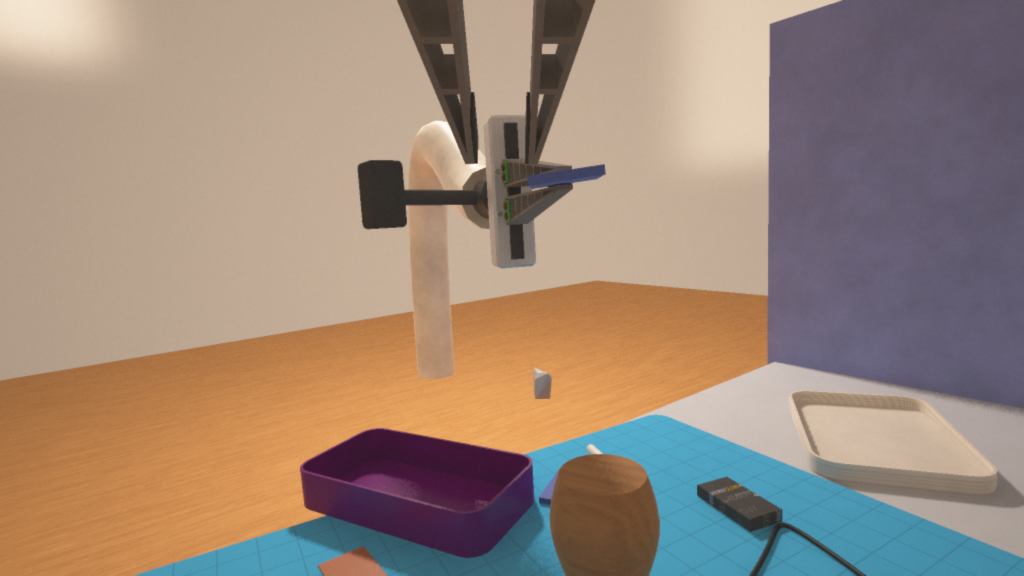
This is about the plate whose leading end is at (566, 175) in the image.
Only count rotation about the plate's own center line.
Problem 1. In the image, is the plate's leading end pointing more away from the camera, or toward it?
toward
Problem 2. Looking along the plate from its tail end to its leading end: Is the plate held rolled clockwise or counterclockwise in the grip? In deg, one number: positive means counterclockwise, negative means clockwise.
-5
